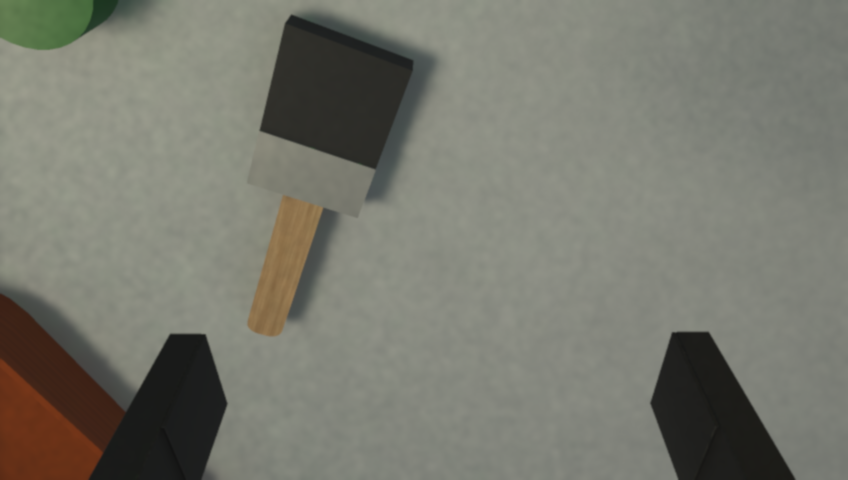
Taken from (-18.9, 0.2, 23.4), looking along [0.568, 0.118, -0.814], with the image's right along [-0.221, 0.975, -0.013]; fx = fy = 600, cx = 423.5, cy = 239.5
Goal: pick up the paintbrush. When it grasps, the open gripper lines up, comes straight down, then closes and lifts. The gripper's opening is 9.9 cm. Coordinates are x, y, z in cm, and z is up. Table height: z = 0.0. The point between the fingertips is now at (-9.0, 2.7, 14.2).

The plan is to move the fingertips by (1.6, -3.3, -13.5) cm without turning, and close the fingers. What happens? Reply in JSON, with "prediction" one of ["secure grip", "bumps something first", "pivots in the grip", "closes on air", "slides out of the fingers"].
{"prediction": "secure grip"}

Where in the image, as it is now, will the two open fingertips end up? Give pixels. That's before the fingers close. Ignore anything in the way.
(231, 139) and (469, 136)

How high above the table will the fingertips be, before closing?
0.7 cm

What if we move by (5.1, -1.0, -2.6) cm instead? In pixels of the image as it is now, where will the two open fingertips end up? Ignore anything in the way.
(205, 414) and (529, 413)

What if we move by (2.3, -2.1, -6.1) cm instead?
(206, 265) and (511, 263)

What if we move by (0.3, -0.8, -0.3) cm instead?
(183, 363) and (616, 361)

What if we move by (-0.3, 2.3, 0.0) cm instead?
(320, 378) and (761, 377)

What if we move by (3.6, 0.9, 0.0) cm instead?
(248, 467) and (630, 468)
